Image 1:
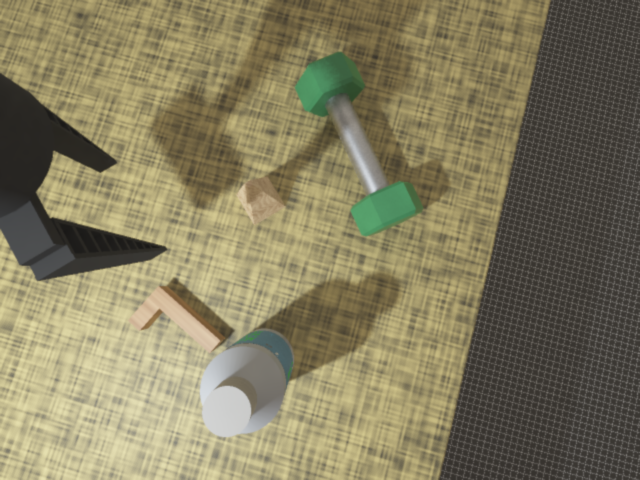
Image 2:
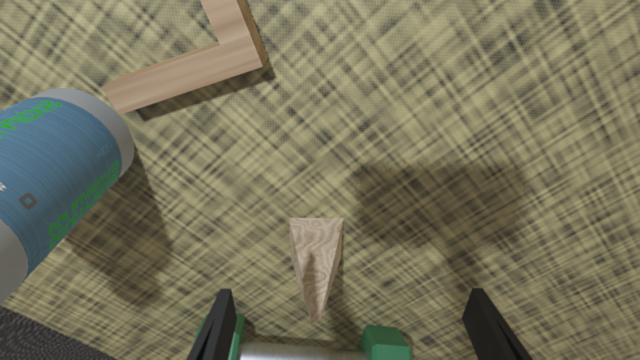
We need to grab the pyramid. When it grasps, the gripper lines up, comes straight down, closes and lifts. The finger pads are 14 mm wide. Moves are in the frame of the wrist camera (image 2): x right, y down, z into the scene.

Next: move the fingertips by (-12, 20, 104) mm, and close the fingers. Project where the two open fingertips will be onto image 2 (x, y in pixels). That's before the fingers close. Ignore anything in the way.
(257, 275) and (372, 275)

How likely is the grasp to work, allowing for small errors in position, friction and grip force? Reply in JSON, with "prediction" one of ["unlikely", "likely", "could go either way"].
{"prediction": "likely"}

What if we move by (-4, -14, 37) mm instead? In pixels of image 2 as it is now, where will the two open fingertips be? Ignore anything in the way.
(248, 236) and (418, 236)

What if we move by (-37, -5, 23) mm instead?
(148, 267) and (337, 267)
